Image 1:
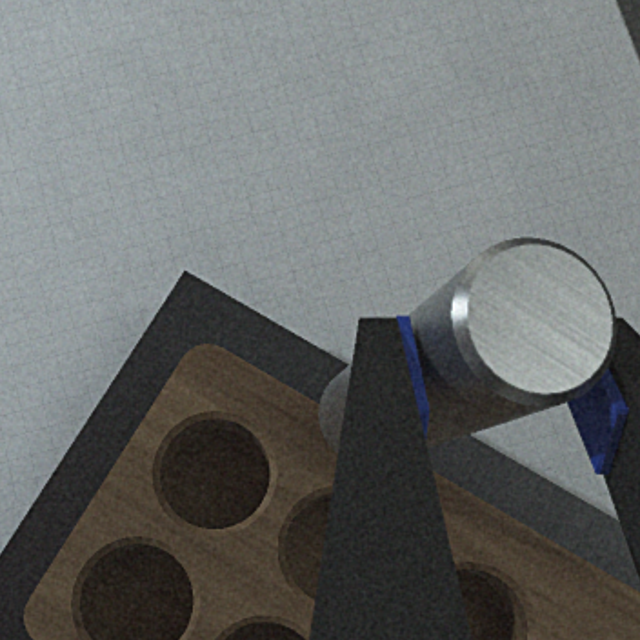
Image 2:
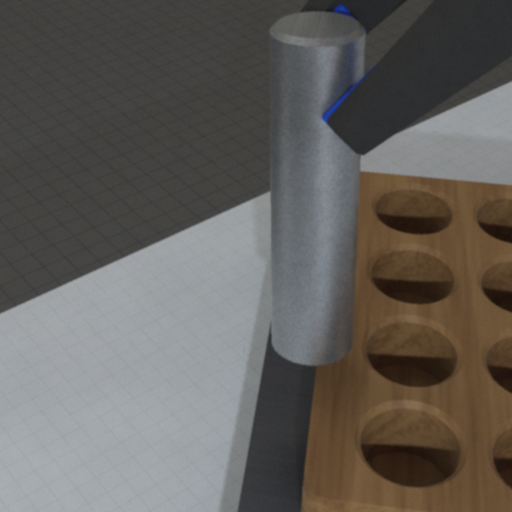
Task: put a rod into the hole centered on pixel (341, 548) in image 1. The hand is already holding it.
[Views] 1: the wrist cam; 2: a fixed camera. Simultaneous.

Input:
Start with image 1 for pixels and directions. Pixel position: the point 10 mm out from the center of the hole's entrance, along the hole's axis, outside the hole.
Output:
(343, 548)
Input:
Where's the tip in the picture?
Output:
(365, 416)
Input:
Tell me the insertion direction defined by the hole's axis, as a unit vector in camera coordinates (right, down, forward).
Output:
[0.00, 0.21, 0.98]
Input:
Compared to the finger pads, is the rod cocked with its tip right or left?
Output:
Left
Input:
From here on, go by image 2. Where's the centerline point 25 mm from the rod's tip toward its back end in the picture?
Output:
(313, 283)
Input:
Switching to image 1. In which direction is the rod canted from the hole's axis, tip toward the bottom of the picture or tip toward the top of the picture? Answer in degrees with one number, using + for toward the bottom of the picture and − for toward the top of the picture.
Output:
-1
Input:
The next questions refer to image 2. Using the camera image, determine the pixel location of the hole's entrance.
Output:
(412, 349)
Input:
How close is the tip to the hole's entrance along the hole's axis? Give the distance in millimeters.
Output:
10 mm
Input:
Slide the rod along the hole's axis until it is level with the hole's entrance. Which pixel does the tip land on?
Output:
(310, 364)
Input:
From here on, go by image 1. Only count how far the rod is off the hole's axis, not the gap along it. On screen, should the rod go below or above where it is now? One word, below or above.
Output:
below
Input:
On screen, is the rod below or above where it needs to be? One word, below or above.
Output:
above
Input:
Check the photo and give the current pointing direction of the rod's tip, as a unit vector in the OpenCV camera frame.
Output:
[-0.15, 0.18, 0.97]
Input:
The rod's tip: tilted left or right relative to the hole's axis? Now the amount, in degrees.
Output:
8° left
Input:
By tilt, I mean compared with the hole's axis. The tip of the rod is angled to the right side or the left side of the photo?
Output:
It is angled to the left side.
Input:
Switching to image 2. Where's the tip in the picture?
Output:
(312, 344)
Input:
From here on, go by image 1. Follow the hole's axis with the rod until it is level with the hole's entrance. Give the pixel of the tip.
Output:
(362, 421)
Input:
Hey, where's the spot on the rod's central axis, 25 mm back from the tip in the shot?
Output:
(389, 402)
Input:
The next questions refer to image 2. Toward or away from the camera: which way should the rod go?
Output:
Away from the camera
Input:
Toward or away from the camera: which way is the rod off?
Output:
Toward the camera
